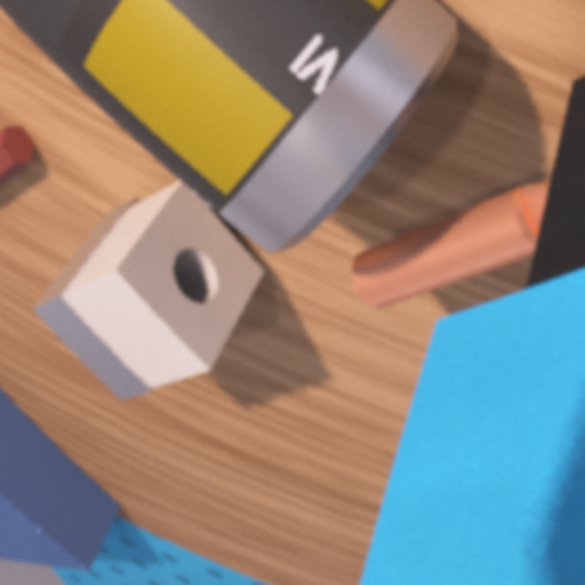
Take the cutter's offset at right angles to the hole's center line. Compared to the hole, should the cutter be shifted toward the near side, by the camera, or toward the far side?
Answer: Toward the near side, 6.7 mm.
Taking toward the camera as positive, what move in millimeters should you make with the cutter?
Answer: 6.7 mm
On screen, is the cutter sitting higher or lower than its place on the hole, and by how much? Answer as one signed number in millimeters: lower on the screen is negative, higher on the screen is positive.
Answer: -14.5 mm
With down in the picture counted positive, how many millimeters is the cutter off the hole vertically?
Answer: 14.5 mm
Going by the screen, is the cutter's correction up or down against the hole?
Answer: The correction is up on the screen.
